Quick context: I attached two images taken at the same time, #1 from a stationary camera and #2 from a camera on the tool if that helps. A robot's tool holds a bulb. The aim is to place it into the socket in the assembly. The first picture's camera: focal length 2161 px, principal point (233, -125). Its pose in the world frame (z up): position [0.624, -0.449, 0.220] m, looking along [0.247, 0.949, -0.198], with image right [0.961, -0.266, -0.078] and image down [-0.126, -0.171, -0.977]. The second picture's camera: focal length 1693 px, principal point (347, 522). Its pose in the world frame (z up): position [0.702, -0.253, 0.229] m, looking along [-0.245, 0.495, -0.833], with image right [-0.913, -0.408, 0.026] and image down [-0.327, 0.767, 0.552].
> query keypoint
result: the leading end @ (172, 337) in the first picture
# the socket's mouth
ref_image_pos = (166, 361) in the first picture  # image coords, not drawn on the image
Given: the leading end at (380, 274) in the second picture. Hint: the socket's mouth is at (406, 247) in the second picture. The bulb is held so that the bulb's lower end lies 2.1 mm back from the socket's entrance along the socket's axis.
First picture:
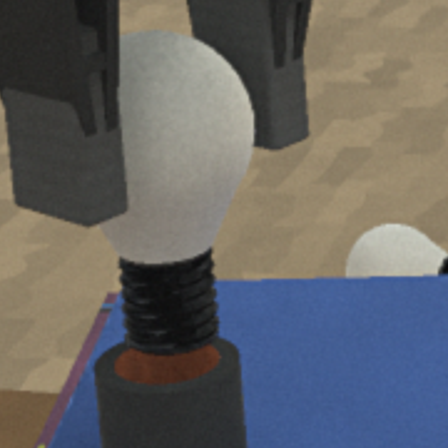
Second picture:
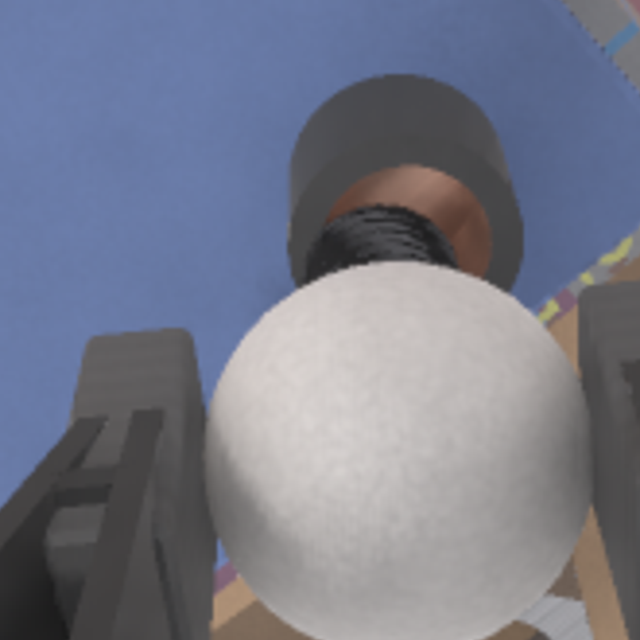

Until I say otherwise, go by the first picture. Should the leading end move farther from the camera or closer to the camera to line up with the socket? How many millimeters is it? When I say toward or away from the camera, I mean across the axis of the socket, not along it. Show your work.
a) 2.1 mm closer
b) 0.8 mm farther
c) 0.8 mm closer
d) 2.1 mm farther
The first picture: leading end at (172, 337), socket at (166, 361)
The second picture: leading end at (380, 274), socket at (406, 247)
Let g be the gap along the axis, d the offset away from the first picture's camera, and s the offset to the right in the first picture
s ≈ 1.0 mm
In the first picture it looks 2.8 mm out along the axis: 0.91 g + 0.4 d = 2.8
In the second picture it looks -2.2 mm across the axis (right is positive): -0.69 d - 0.72 s = -2.2
Solving: g = 2.1 mm, d = 2.1 mm
Final answer: a

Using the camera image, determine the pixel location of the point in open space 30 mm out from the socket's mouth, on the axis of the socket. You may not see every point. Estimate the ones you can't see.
(145, 126)

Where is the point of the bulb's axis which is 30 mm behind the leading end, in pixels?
(151, 102)

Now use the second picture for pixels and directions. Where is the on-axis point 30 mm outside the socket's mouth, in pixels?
(433, 455)

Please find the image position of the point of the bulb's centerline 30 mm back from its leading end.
(401, 491)

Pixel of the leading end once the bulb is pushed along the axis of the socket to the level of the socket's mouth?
(379, 262)

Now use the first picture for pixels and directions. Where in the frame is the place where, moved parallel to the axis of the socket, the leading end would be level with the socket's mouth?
(173, 353)

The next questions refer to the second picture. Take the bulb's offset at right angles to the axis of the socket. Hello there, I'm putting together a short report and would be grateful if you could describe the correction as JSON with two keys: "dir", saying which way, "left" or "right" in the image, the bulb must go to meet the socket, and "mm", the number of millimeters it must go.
{"dir": "right", "mm": 2.1}
